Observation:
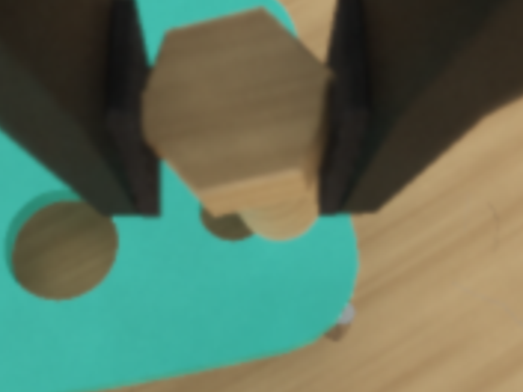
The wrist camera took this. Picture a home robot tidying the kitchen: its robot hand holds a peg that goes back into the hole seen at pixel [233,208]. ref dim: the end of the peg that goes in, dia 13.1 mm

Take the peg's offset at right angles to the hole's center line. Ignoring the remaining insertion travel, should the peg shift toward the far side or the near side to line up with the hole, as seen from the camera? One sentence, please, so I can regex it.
It should shift toward the far side.
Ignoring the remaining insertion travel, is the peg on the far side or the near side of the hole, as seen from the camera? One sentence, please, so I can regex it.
It is on the near side.
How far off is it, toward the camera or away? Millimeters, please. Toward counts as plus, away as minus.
+11.0 mm
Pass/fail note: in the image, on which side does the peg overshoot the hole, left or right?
Right
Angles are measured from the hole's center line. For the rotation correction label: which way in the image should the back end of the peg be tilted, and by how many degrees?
Right, 7°
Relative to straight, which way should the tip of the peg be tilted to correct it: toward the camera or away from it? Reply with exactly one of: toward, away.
toward
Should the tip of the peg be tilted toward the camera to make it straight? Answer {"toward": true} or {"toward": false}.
{"toward": true}
